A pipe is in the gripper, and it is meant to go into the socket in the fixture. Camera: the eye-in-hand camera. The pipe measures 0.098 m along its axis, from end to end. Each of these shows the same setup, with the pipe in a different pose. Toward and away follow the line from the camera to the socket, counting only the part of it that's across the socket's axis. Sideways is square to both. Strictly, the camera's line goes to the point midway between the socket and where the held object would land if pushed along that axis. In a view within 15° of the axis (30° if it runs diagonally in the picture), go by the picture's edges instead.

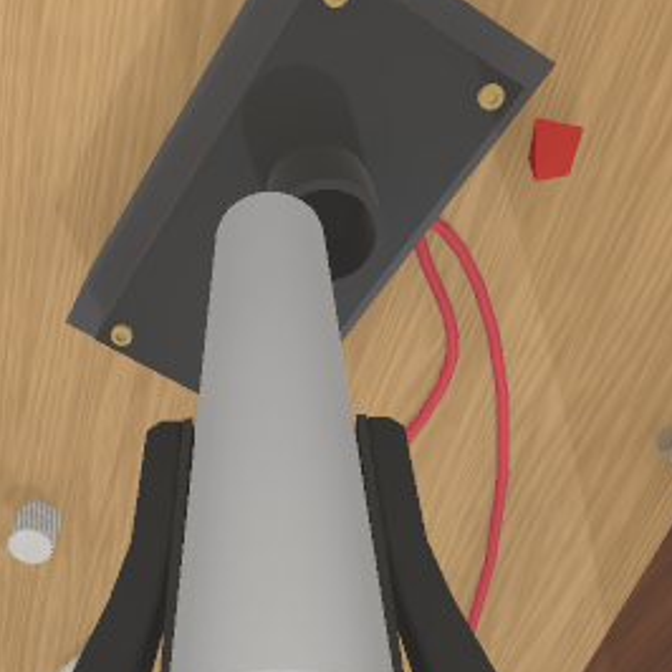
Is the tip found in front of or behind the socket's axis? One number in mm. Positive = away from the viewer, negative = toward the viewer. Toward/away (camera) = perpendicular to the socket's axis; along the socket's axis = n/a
-8.2
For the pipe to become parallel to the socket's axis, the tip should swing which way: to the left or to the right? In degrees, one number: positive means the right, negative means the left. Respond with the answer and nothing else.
0
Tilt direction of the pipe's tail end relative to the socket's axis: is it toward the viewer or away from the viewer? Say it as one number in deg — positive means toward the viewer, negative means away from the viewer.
-4
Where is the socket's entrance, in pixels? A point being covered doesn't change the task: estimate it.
[326, 236]
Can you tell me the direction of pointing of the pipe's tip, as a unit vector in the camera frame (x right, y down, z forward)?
[0.04, -0.50, 0.87]

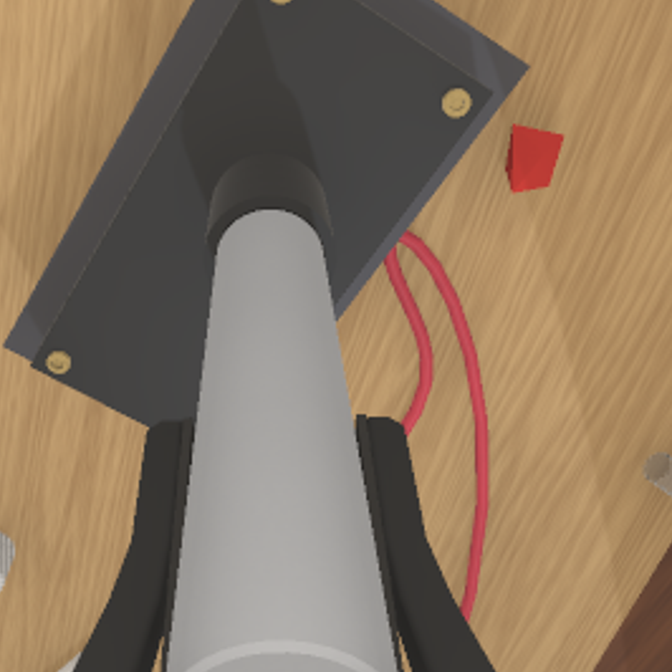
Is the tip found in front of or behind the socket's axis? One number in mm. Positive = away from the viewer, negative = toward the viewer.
0.0
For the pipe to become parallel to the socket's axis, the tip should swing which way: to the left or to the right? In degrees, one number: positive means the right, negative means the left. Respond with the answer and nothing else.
0
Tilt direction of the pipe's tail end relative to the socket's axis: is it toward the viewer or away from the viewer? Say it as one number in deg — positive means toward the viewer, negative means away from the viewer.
0
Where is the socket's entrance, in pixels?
[269, 259]
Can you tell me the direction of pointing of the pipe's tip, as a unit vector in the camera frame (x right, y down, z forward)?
[0.04, -0.44, 0.90]

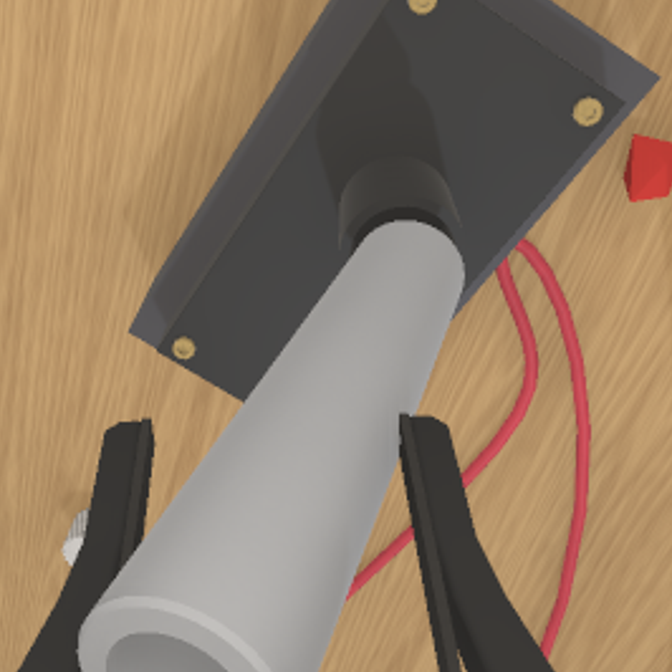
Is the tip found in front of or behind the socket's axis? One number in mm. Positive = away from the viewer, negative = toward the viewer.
-2.0
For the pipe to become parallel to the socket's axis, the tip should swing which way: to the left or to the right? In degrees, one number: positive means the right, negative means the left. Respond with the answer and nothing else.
-14
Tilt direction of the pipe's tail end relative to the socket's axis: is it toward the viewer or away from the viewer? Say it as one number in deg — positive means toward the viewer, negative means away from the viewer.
4
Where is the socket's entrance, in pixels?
[402, 256]
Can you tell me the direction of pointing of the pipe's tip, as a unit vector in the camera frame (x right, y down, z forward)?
[0.38, -0.40, 0.83]

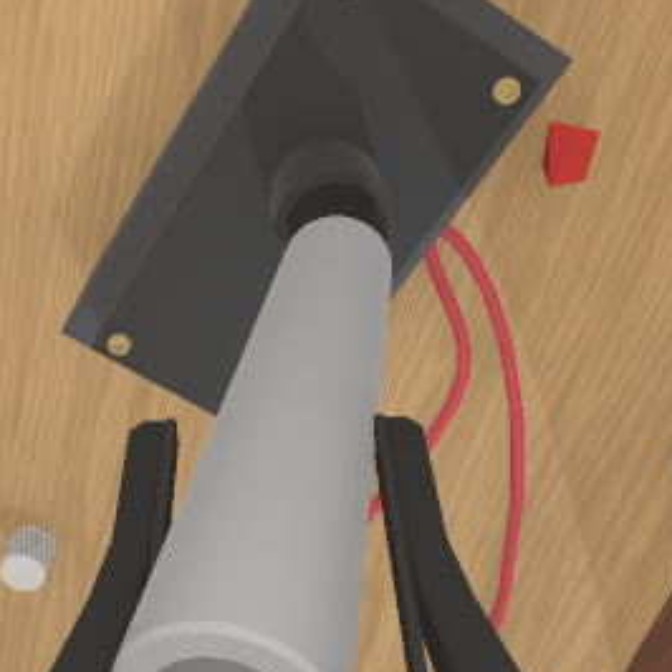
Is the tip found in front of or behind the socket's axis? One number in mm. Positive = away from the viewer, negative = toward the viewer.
2.3
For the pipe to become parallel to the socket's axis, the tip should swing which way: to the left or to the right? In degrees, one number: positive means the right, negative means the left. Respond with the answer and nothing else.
-10
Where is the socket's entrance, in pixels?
[335, 233]
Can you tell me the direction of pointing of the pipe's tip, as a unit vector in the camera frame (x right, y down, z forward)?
[0.22, -0.42, 0.88]

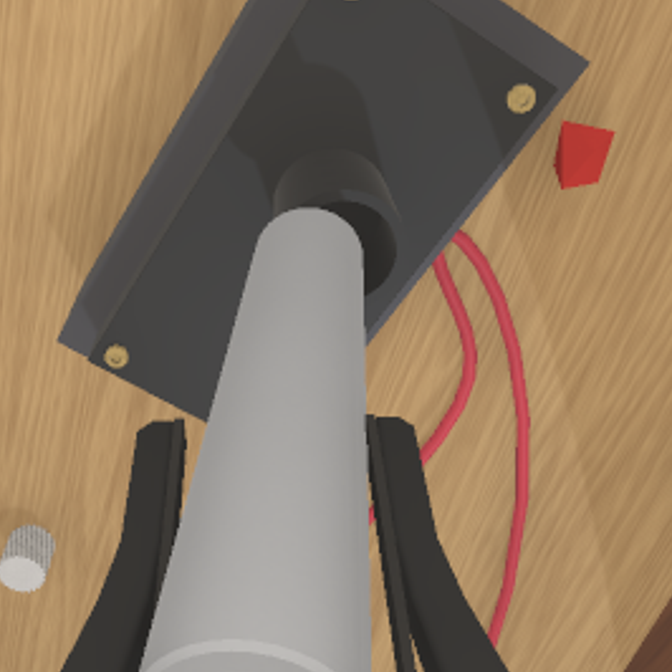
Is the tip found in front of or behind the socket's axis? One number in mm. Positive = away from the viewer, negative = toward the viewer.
-1.5
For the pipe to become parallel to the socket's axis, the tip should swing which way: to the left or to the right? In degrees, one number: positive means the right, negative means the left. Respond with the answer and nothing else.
-6
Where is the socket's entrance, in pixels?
[341, 252]
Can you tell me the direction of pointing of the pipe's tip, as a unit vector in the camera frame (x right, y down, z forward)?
[0.14, -0.45, 0.88]

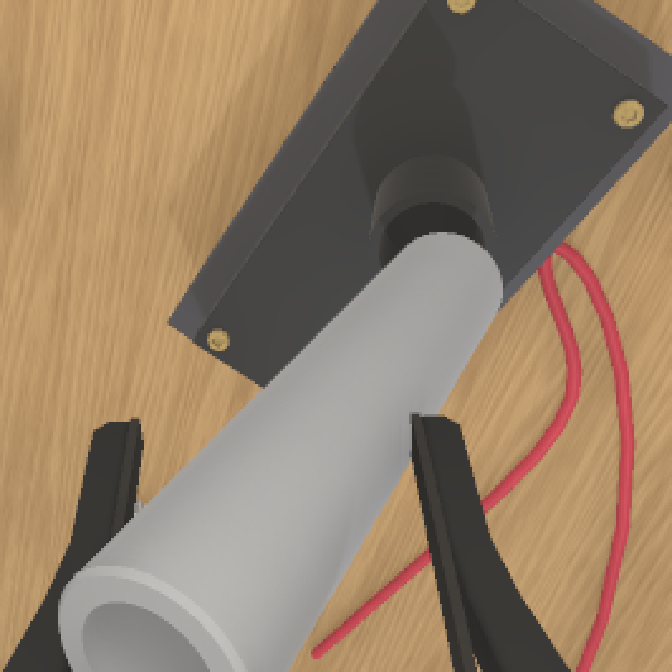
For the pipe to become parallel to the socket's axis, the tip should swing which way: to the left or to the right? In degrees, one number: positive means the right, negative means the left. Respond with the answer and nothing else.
-16
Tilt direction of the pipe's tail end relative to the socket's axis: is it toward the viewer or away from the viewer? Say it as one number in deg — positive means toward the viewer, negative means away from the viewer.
4
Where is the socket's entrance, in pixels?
[431, 252]
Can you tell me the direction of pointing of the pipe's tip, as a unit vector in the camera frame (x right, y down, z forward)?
[0.48, -0.35, 0.81]

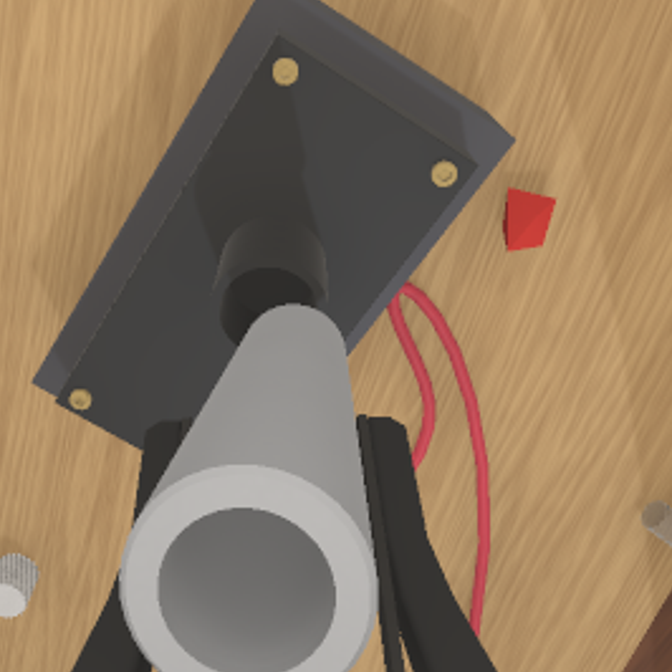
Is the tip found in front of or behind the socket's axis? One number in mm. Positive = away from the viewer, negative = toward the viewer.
1.9
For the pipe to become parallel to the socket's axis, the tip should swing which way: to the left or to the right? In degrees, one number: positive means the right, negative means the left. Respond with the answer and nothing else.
-2
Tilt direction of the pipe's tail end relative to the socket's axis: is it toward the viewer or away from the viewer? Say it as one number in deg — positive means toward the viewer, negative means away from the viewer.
17
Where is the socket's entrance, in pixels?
[268, 313]
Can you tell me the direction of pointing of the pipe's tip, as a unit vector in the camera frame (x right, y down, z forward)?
[0.12, -0.13, 0.98]

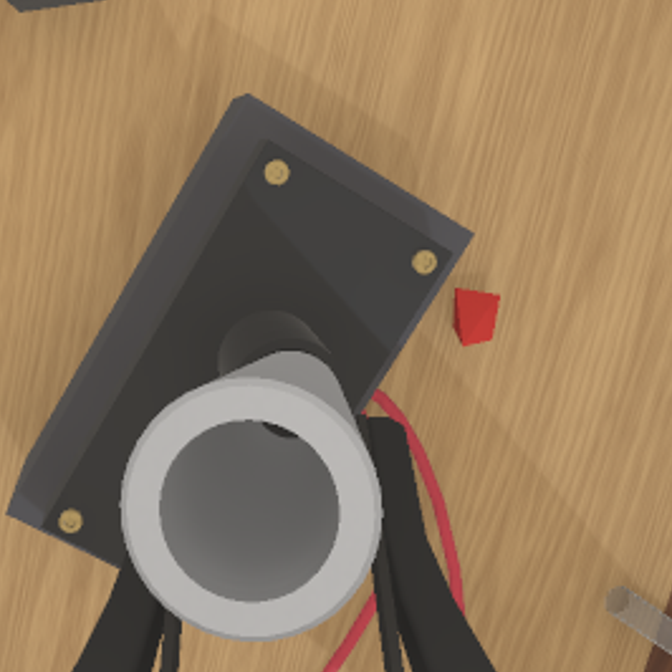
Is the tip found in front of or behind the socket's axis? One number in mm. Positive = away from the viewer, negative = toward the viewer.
-3.9
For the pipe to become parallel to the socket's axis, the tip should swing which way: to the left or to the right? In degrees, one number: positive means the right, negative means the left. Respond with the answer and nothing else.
-4
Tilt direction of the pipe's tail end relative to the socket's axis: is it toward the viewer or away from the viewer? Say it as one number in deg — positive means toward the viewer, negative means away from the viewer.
18
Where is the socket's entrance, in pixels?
[288, 395]
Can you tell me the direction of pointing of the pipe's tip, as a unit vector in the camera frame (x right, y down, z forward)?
[0.11, 0.03, 0.99]
